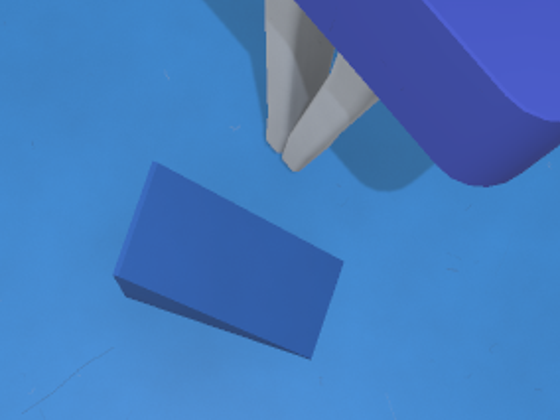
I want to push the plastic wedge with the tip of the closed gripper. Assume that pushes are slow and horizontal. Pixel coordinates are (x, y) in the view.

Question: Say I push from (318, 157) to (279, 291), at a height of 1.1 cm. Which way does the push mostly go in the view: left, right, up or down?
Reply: down

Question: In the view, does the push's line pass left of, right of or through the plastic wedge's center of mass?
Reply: Right of it

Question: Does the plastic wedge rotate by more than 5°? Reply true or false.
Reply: true
